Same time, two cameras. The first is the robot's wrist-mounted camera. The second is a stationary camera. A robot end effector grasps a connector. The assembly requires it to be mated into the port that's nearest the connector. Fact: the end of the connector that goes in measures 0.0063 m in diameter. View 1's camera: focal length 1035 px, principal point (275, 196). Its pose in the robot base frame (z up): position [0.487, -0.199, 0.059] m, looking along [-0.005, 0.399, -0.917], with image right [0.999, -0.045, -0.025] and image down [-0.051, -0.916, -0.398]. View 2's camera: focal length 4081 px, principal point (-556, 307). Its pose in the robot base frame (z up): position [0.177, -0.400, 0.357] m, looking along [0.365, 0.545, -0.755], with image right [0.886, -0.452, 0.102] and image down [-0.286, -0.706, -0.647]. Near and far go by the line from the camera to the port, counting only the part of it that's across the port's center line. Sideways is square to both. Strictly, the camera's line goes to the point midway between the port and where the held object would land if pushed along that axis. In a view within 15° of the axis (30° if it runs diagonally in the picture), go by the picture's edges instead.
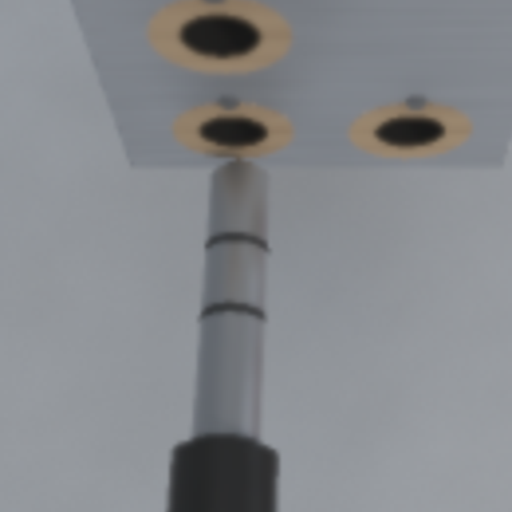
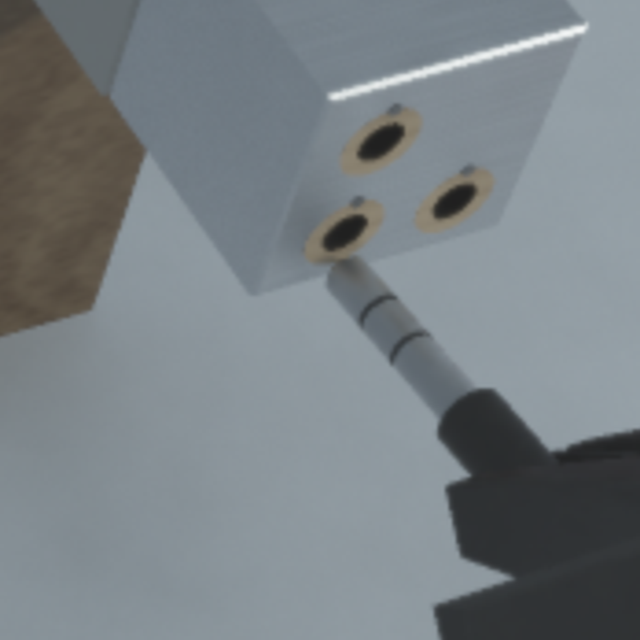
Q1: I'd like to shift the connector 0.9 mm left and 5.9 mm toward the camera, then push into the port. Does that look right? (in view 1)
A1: No. Tilt the connector's rear end 8° away from the camera, pivoting on its tip. Then make that move, and push it straight in.
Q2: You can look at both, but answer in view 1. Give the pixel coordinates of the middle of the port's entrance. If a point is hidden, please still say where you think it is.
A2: (233, 131)
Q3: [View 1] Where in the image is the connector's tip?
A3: (241, 171)
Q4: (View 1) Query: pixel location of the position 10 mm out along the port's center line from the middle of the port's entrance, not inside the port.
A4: (230, 224)
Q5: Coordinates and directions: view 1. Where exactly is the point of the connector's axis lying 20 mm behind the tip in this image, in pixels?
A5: (231, 350)
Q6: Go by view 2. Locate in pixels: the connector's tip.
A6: (342, 270)
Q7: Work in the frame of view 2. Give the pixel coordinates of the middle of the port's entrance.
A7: (344, 232)
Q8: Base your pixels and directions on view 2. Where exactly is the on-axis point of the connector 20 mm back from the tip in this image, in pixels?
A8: (425, 366)
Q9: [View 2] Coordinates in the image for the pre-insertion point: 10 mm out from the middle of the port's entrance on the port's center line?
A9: (384, 287)
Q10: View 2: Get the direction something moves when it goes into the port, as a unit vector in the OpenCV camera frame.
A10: [-0.40, -0.72, 0.56]
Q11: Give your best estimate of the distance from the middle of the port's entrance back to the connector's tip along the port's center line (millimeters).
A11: 1.6
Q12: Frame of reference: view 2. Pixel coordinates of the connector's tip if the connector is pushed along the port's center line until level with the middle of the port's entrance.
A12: (335, 261)
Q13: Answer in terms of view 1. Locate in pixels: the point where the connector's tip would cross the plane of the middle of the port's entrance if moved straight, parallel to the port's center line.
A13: (241, 157)
